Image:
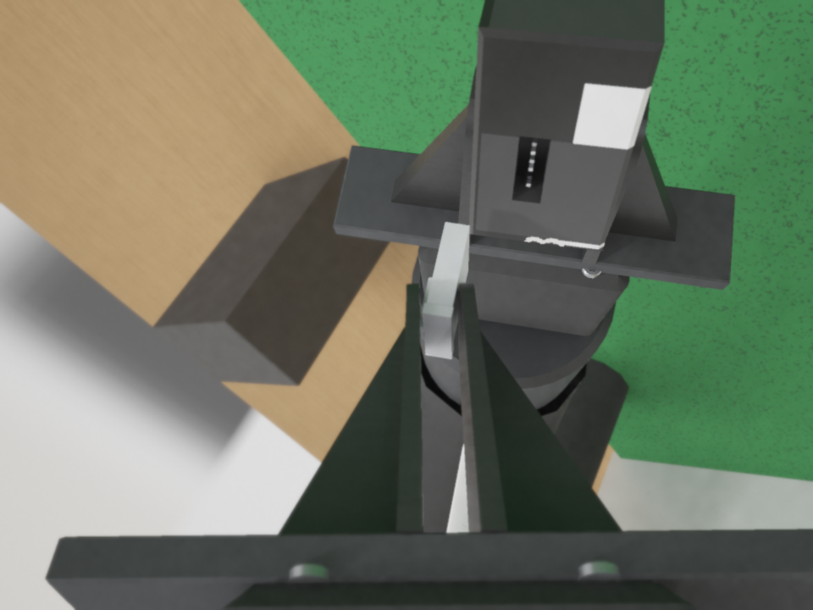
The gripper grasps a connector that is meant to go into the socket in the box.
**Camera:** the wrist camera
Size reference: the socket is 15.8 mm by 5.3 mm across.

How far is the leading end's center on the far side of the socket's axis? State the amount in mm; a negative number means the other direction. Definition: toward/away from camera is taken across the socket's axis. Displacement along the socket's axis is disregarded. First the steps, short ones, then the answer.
Leading end at (457, 245), socket at (530, 171)
Gap along the axis ≈ 7.0 mm
Pushed straight in, it lands at (463, 218)
Its miss has a component of 57.2 px to the far side
Scale that way ≈ 3.69 px/mm
Offset = 57.2 / 3.69 = 15.5 mm
Answer: 15.5

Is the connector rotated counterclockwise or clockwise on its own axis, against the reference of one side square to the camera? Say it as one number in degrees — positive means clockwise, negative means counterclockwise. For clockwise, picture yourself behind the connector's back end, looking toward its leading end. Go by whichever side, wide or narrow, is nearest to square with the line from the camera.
-7

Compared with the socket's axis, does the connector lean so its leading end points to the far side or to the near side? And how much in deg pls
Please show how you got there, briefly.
If it were straight, the connector would be seen about 52° from end-on
It's seen about 56° from end-on
Its back end leans 56 - 52 = 4° to the far side, so its leading end points to the near side
Answer: 4° to the near side

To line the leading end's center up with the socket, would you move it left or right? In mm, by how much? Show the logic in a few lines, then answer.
Leading end at (457, 245), socket at (530, 171)
Gap along the axis ≈ 7.0 mm
Pushed straight in, it lands at (463, 218)
Its miss has a component of 57.5 px left
Scale that way ≈ 5.37 px/mm
Offset = 57.5 / 5.37 = 10.7 mm
Answer: 10.7 mm right

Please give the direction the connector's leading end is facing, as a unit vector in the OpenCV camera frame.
[0.21, -0.86, 0.47]

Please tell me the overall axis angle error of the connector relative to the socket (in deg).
5
